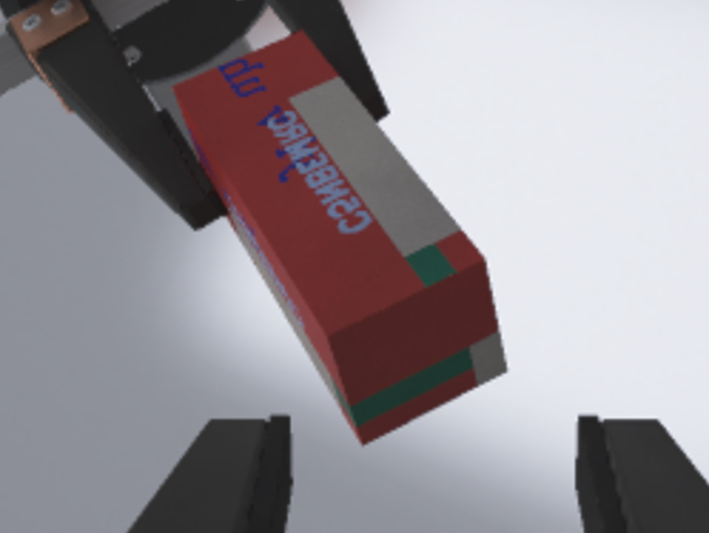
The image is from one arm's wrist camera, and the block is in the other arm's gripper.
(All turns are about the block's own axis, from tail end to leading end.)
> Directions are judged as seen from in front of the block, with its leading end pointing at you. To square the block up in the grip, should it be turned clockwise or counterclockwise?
Counterclockwise
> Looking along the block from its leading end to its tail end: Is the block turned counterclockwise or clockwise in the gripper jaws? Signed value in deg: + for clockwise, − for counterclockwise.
9
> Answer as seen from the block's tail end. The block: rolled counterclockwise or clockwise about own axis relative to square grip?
Counterclockwise
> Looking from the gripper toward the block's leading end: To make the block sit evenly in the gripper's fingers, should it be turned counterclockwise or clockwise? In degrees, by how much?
Clockwise, 9°
